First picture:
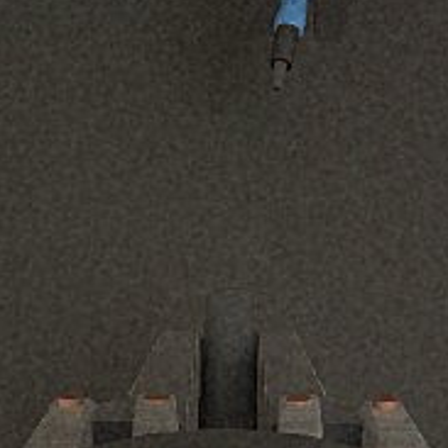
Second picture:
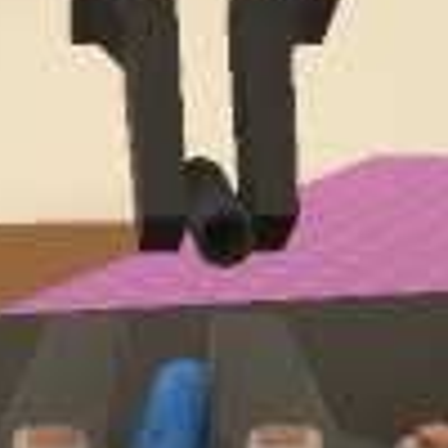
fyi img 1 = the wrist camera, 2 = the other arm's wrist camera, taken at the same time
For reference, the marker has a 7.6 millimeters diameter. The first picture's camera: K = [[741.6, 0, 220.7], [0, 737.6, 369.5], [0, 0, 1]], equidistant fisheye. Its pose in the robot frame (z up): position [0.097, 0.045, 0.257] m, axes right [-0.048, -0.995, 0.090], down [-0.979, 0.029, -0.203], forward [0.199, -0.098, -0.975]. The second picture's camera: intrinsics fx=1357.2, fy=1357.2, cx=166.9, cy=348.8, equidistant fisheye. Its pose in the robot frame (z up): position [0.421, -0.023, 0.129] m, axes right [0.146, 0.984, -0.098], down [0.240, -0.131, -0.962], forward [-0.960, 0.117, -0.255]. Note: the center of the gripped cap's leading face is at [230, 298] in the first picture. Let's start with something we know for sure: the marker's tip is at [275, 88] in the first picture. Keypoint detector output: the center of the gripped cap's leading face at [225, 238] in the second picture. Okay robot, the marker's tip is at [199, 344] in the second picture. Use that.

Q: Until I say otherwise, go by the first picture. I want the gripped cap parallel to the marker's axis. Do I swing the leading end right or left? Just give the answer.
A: right
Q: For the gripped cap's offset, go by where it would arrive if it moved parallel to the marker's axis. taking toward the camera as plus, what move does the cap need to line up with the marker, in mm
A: -3.4 mm
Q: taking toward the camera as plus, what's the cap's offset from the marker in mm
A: +3.4 mm
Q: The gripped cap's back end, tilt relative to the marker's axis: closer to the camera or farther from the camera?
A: closer
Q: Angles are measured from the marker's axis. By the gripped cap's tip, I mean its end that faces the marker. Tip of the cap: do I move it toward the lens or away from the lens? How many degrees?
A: Toward the lens, 5°
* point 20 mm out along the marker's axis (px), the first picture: [264, 144]
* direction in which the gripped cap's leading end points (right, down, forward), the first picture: [0.01, -0.95, 0.31]
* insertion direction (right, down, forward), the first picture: [0.20, -0.95, 0.23]
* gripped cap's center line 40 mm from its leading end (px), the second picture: [203, 191]
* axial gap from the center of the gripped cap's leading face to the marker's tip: 68.2 mm
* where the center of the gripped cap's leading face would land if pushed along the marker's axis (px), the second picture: [199, 323]
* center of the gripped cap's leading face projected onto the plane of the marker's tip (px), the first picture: [276, 82]
